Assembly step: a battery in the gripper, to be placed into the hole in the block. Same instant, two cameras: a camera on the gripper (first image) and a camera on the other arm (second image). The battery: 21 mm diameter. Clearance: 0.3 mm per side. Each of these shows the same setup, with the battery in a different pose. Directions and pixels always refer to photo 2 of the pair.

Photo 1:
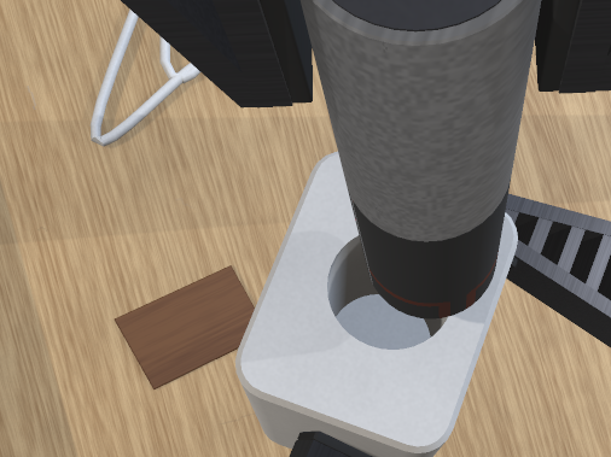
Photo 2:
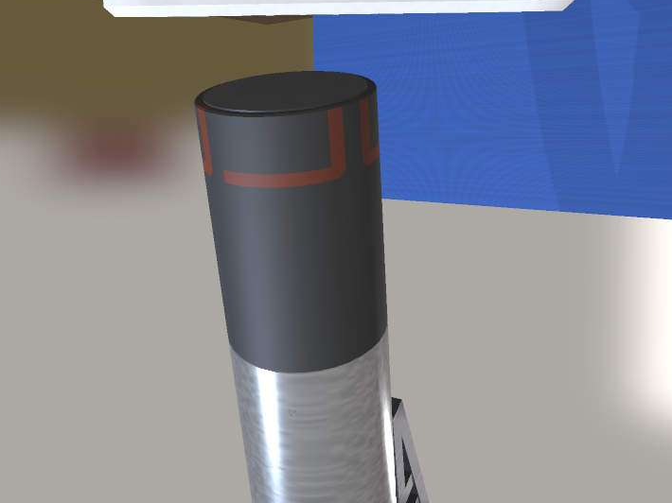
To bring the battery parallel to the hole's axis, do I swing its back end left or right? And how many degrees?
3° left

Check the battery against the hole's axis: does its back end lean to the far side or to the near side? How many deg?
7° to the far side

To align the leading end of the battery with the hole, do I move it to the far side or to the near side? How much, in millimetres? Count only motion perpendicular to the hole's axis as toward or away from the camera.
4.4 mm to the far side

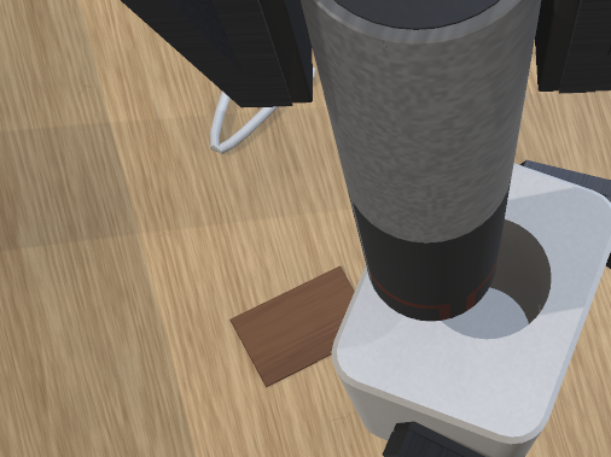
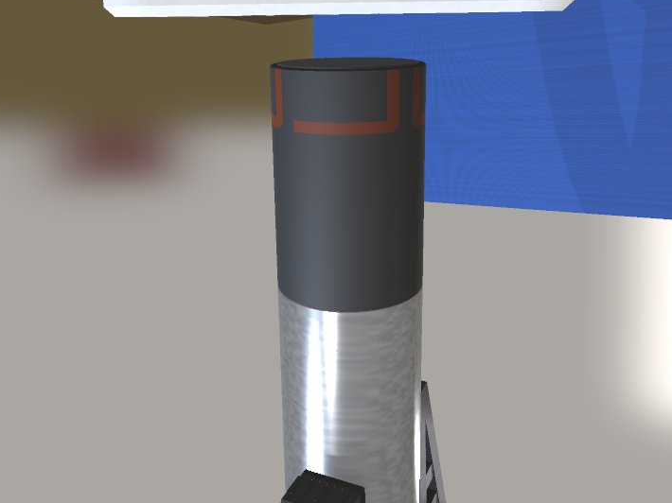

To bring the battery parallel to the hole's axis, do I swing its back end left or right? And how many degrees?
0°

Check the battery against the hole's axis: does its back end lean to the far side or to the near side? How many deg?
0°

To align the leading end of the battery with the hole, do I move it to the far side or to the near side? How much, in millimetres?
8.7 mm to the near side
